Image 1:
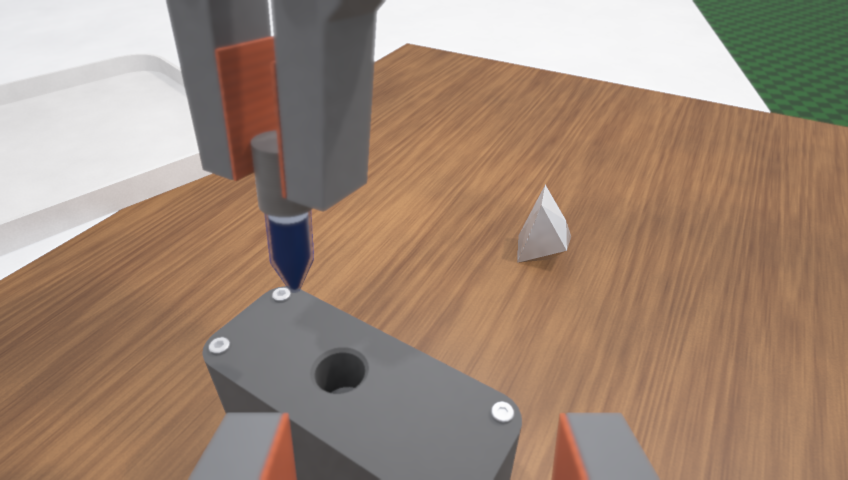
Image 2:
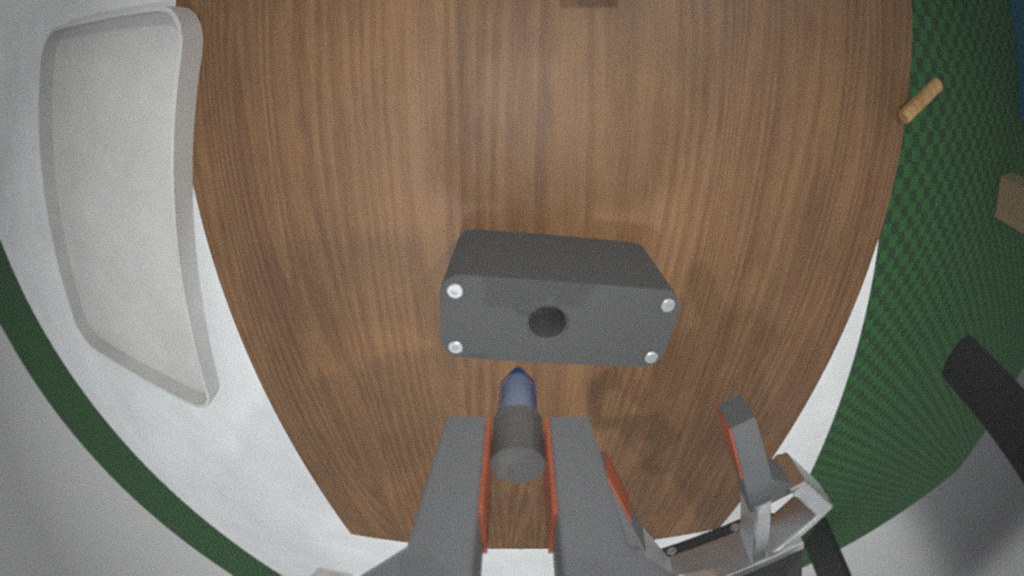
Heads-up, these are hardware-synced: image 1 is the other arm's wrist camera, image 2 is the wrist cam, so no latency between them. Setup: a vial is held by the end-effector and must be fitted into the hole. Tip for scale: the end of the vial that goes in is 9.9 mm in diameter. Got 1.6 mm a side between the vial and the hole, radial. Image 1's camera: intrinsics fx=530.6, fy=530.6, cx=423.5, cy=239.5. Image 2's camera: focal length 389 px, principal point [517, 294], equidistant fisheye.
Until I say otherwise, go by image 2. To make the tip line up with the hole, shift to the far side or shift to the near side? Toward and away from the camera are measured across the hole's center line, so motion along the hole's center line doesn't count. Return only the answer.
far side
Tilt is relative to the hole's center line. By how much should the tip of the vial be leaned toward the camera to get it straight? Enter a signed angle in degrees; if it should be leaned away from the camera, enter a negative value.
7°
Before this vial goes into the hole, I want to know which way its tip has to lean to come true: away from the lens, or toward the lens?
Toward the lens
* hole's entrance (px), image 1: [339, 370]
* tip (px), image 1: [294, 289]
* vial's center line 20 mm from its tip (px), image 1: [288, 217]
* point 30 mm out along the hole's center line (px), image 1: [326, 286]
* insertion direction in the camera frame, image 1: [0.00, 0.78, 0.63]
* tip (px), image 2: [517, 369]
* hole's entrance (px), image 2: [547, 324]
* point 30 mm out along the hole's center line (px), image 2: [554, 383]
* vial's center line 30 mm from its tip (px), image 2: [517, 441]
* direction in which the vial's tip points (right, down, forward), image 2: [0.00, -0.39, 0.92]
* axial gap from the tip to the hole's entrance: 24 mm
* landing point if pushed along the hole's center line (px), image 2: [517, 323]
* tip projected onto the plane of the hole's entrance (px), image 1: [308, 354]
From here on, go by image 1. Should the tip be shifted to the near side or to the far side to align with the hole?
near side
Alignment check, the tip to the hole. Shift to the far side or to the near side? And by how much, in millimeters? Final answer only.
near side, 7 mm
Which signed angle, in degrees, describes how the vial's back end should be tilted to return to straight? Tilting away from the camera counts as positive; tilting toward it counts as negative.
-5°
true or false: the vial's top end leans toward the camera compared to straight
false
